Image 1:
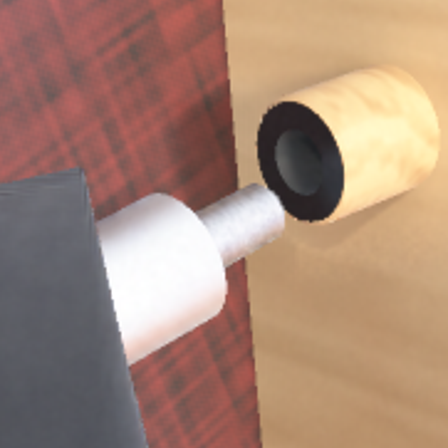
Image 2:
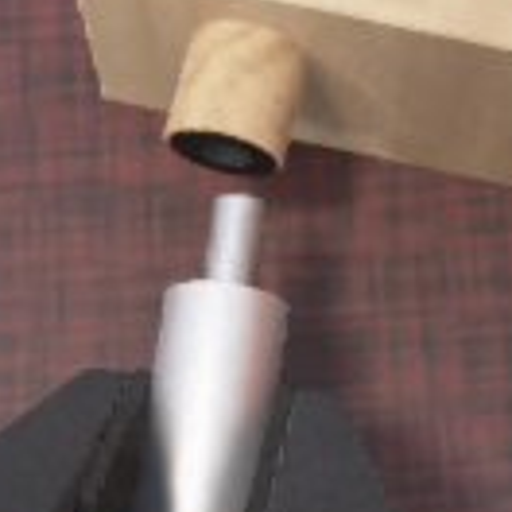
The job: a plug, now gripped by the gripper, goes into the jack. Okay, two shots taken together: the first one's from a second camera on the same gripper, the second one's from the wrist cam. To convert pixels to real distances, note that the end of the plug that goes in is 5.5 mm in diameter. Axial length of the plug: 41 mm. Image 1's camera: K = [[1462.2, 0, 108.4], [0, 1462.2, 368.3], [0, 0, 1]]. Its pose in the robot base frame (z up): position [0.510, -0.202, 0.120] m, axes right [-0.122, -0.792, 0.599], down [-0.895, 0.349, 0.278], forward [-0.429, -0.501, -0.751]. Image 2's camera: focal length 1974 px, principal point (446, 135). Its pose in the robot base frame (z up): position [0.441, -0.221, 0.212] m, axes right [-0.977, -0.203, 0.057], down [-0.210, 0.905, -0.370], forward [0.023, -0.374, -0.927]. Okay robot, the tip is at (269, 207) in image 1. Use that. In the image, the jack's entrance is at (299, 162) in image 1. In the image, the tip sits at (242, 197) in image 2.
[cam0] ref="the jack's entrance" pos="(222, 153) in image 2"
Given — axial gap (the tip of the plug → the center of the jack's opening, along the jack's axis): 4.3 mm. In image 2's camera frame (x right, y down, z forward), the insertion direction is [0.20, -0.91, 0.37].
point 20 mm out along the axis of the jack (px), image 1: (129, 227)
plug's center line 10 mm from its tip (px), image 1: (187, 252)
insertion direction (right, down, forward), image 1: [0.79, -0.35, 0.50]
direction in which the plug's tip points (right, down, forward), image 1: [0.77, -0.44, 0.45]
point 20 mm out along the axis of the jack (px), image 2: (172, 338)
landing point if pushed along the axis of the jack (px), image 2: (252, 158)
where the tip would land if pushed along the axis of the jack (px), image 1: (303, 194)
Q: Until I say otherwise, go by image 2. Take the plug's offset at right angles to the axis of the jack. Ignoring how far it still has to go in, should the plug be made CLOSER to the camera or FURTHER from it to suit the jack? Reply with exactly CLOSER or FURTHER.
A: FURTHER
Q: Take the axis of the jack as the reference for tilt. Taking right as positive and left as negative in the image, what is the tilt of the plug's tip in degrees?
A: -6.2°
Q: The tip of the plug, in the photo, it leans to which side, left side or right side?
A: left
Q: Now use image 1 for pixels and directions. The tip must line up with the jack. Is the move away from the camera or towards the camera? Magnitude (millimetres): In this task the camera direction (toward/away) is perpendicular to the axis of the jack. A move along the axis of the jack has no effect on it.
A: 1 mm towards
